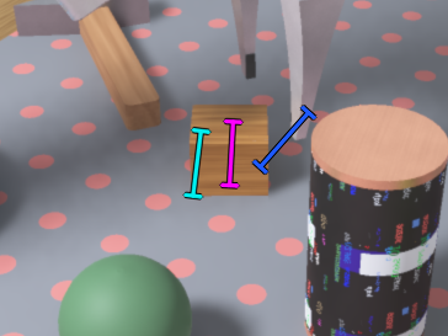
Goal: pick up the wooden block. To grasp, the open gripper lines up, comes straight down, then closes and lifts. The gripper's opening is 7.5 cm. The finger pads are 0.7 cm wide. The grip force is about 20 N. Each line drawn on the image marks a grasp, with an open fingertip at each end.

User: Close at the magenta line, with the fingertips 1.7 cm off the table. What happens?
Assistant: It's held firmly, and lifts cleanly.
